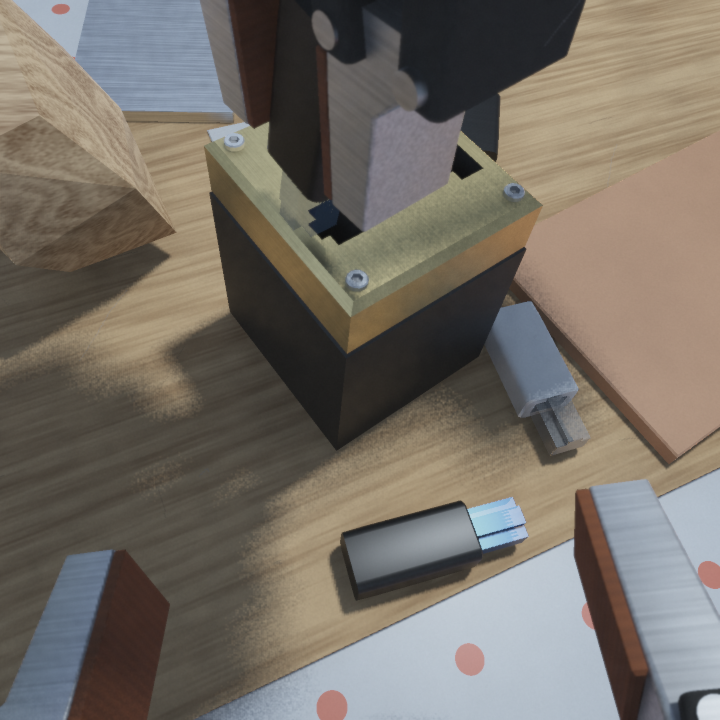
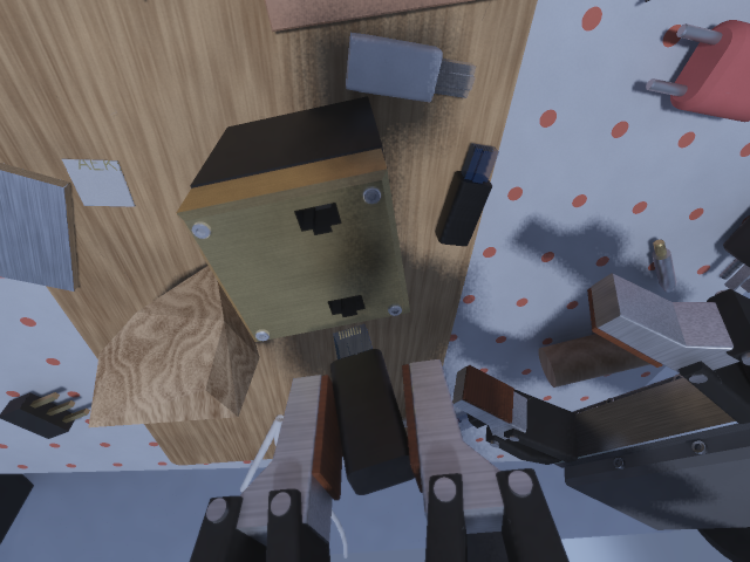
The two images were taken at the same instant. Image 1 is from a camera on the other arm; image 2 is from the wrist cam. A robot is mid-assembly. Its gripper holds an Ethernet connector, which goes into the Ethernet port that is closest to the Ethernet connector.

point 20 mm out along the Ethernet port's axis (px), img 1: (339, 153)
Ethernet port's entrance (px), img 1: (335, 221)
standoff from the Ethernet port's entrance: 7.1 mm
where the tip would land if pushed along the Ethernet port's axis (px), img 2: (350, 319)
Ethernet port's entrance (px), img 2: (346, 305)
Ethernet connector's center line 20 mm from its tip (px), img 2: (361, 379)
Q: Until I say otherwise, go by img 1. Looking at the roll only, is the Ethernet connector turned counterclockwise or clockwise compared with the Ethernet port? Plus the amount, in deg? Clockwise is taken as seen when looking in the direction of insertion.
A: counterclockwise, 1.5°
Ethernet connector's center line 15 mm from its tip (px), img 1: (316, 163)
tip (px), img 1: (307, 212)
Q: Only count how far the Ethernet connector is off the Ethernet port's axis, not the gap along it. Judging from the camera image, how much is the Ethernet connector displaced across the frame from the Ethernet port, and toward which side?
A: 6.2 mm toward the left
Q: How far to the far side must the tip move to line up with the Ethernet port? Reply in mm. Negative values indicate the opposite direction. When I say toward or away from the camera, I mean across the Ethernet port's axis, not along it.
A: 4.2
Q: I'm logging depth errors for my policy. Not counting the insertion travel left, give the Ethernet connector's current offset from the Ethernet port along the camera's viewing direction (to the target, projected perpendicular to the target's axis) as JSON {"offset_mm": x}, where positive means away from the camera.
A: {"offset_mm": -4.2}
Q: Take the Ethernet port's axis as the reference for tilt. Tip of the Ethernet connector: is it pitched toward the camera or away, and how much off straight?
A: Away, 4.5°
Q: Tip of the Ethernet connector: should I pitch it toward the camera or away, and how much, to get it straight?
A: Toward, 4.5°
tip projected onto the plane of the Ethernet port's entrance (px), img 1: (307, 234)
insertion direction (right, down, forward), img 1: [-0.07, 0.50, 0.86]
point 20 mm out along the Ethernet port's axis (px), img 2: (348, 349)
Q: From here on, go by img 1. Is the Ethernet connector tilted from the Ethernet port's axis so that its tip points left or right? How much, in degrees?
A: left, 6.2°
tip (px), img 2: (351, 334)
